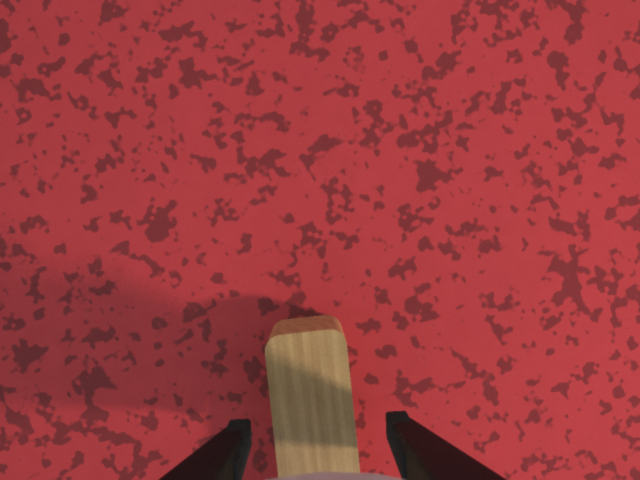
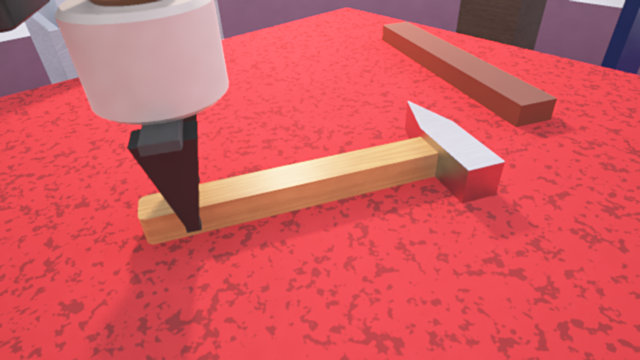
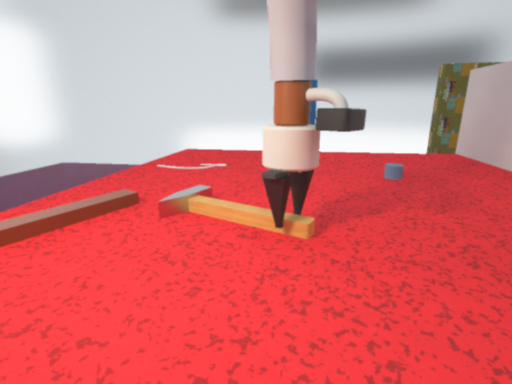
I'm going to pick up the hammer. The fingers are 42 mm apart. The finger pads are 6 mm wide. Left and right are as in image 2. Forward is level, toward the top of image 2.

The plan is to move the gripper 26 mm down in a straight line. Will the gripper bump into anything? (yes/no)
yes
